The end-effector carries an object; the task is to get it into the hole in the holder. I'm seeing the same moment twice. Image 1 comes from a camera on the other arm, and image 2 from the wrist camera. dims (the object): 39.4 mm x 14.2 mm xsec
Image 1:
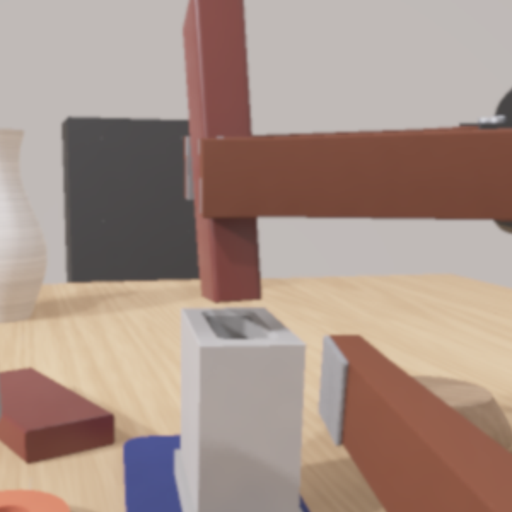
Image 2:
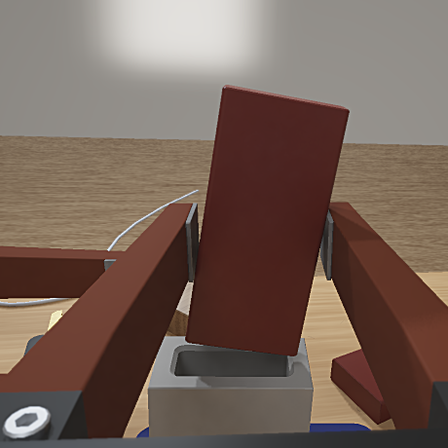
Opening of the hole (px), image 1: [236, 323]
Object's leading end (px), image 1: [229, 298]
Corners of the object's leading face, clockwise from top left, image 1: [202, 297], [241, 294], [261, 300], [215, 303]
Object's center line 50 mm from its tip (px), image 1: [218, 133]
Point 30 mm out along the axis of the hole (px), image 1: [238, 225]
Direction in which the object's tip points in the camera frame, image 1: [0.07, 0.99, 0.11]
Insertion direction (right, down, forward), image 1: [-0.01, 0.97, 0.23]
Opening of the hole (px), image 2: [233, 360]
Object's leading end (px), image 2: [242, 339]
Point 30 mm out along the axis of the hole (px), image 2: [235, 286]
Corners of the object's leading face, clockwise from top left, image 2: [190, 323], [293, 337], [296, 357], [185, 342]
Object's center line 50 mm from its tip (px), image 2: [266, 207]
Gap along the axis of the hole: 0.0073 m
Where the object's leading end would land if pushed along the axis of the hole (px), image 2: [241, 357]
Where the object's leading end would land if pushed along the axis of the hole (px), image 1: [229, 321]

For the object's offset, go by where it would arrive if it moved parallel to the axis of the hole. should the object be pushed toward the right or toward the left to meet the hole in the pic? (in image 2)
toward the left

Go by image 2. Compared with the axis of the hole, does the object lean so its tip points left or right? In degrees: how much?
Left, 7 degrees

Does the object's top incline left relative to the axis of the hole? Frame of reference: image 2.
No

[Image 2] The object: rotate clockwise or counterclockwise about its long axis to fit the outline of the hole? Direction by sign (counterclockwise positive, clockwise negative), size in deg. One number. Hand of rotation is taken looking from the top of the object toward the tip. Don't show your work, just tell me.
1

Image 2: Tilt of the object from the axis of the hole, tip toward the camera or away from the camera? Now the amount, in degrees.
Toward, 4 degrees

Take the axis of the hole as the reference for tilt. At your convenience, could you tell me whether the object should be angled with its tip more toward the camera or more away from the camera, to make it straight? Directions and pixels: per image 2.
Away

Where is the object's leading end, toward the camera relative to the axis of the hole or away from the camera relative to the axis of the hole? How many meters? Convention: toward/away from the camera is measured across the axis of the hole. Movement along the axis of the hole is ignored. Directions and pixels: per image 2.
Away, 0.0019 m

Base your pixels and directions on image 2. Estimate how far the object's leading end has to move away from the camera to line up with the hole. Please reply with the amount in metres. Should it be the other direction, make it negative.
-0.0019

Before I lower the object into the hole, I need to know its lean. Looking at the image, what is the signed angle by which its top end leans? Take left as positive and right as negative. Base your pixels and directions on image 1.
5°

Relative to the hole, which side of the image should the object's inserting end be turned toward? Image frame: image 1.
Left
